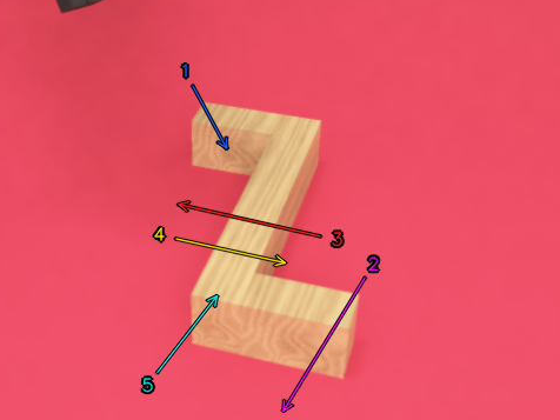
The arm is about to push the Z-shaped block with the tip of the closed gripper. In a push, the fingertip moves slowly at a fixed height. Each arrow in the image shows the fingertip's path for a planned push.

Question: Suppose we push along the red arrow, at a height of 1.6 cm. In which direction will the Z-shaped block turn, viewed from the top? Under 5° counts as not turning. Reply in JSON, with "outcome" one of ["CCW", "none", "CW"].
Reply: {"outcome": "CW"}
